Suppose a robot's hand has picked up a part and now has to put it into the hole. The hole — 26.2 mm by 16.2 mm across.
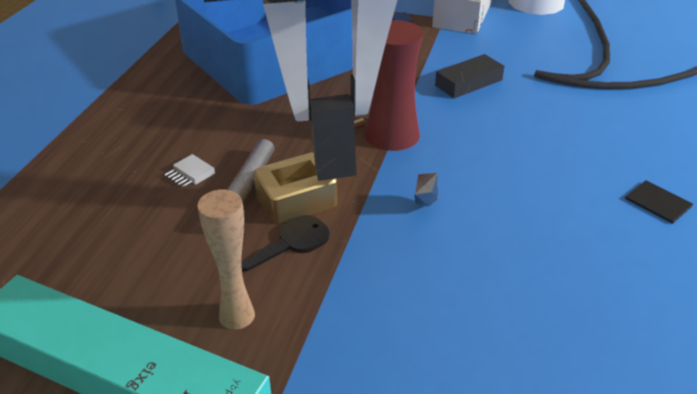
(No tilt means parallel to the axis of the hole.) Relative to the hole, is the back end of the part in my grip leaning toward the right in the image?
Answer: No
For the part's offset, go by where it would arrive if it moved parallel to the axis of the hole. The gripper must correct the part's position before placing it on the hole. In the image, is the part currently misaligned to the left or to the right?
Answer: To the right
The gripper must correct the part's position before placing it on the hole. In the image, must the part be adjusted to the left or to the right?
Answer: To the left
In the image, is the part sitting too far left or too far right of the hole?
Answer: Right
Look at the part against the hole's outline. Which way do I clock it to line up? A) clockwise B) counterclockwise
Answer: B
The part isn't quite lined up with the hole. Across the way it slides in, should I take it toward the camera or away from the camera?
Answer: away
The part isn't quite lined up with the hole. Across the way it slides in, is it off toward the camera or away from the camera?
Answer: toward
